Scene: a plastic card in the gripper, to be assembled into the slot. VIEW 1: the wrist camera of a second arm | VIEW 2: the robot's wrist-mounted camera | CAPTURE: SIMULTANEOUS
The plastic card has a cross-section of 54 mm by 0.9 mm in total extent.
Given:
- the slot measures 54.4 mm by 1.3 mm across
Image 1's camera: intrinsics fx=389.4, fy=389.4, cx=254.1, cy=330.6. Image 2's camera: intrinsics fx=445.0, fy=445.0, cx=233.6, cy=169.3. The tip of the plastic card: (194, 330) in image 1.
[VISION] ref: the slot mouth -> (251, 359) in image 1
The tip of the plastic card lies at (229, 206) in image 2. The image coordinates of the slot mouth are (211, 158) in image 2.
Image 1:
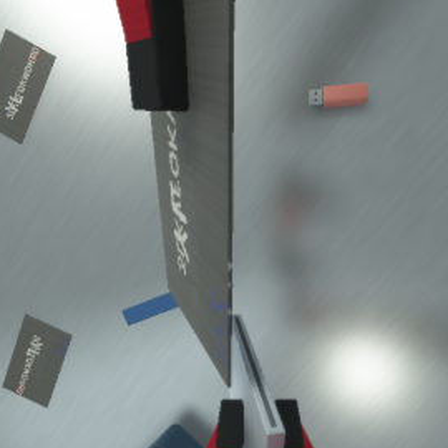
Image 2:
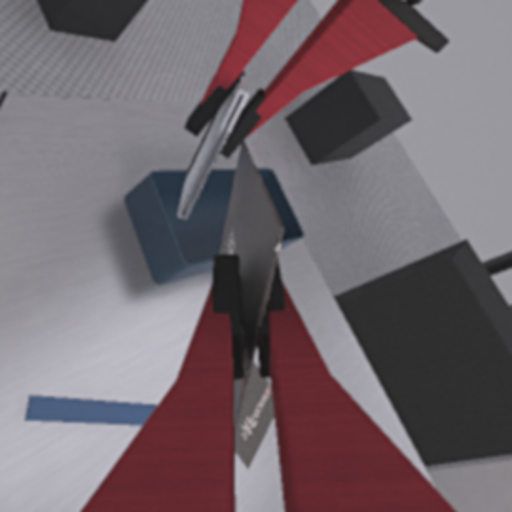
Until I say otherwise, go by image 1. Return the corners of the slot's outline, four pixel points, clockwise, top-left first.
(234, 317), (238, 317), (276, 424), (270, 424)
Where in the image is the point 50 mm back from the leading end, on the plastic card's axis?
(183, 149)
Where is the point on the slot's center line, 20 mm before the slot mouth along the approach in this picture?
(252, 294)
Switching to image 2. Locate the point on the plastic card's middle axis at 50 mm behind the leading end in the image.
(240, 266)
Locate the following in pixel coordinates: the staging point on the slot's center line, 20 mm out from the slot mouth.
(209, 177)
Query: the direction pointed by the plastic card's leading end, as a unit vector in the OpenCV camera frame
[-0.07, -0.26, 0.96]
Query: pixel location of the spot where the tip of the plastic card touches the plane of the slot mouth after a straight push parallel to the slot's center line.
(229, 202)
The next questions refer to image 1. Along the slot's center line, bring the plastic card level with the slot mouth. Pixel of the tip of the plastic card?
(195, 338)
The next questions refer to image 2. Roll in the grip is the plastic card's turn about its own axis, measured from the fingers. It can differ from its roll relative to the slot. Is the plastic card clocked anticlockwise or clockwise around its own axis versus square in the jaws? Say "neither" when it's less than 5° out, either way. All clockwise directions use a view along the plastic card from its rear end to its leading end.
Clockwise
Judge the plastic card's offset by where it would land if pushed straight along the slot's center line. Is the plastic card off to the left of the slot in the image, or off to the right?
It's off to the right.
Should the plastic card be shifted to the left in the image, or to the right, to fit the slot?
It should be shifted to the left.
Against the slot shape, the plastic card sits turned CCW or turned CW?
CCW
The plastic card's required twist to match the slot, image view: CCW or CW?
CW
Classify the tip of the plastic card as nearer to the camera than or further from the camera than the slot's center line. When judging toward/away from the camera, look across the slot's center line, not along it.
Further
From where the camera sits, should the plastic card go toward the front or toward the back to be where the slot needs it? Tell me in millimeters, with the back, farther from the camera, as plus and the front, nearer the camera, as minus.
-19 mm
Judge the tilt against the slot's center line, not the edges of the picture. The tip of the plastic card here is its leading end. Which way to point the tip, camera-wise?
Toward the camera.
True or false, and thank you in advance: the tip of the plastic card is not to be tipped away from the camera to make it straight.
True
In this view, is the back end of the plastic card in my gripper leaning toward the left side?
No
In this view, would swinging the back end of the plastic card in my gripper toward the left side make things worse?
No
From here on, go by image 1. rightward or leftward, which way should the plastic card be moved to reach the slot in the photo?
rightward
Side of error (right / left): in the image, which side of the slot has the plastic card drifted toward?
Left
